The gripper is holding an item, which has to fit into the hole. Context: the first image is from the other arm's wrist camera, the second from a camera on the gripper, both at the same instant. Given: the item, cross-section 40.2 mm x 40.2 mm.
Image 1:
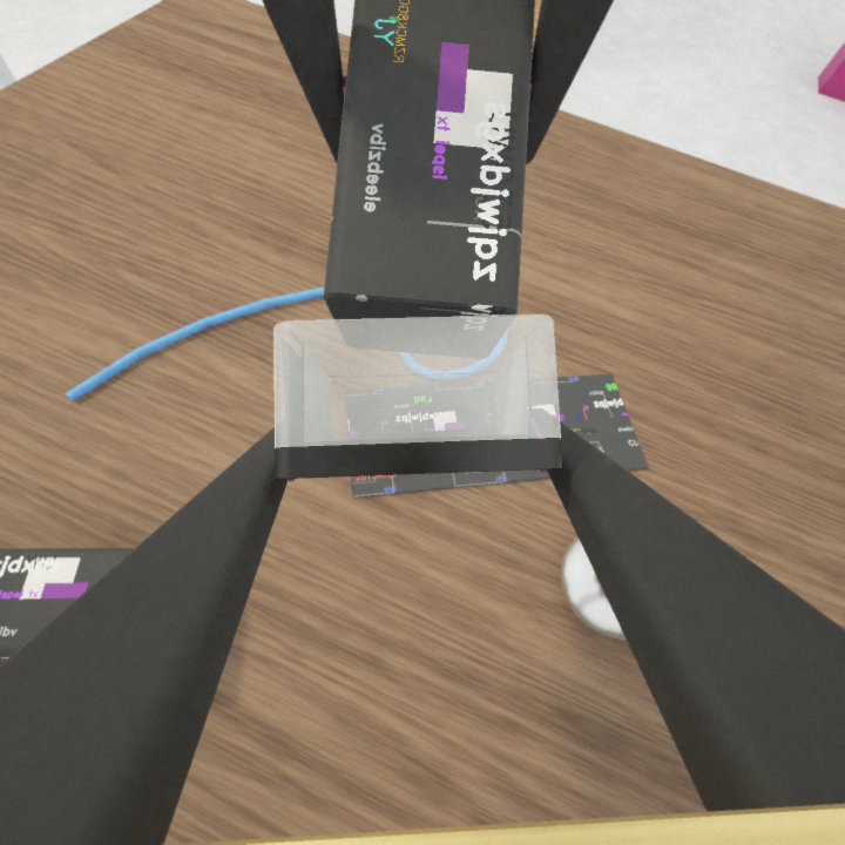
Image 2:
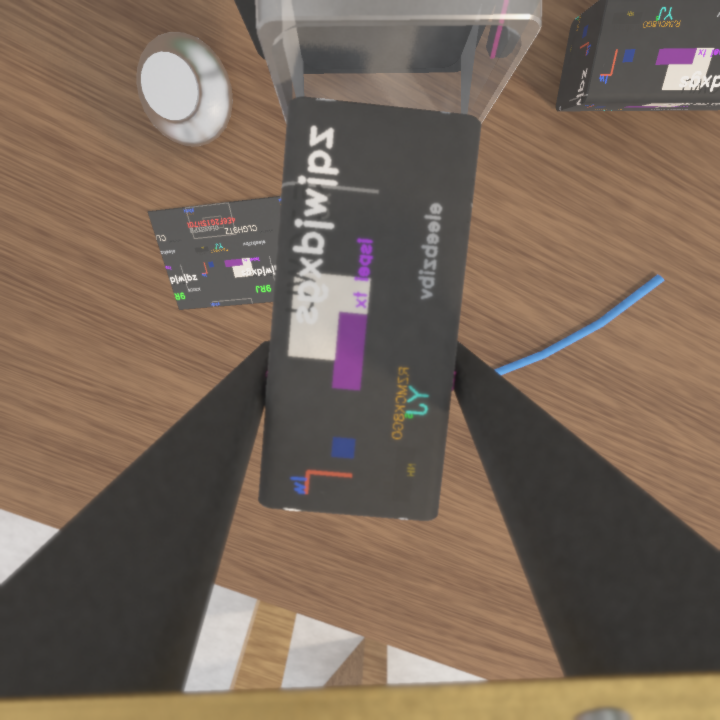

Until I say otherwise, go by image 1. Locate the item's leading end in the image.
(418, 332)

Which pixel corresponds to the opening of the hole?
(413, 353)

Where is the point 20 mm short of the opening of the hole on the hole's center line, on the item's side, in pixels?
(410, 267)

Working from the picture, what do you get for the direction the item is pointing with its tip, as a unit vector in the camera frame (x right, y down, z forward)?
[-0.08, 0.99, -0.11]

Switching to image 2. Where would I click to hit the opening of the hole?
(388, 102)

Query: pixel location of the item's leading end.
(379, 149)

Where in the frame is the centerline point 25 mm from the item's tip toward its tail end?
(370, 251)

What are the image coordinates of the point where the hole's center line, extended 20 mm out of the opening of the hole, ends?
(389, 193)

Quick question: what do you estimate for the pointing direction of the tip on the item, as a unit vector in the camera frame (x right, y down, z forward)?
[0.09, -0.99, -0.08]

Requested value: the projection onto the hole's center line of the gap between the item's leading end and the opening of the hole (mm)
6.9

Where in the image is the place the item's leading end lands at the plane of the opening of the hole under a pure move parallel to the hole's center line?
(379, 120)

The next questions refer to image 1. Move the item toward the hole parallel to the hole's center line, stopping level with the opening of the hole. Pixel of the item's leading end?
(419, 361)

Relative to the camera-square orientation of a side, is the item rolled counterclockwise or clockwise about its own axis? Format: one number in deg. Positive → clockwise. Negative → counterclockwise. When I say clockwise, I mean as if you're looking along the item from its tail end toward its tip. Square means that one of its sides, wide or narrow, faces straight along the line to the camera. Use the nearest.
0

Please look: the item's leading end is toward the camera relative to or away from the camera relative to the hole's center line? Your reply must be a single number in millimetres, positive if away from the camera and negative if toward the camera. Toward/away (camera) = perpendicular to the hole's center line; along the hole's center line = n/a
7.6

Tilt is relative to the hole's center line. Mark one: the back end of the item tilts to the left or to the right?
right

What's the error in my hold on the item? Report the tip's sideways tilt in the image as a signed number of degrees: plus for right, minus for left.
-7°
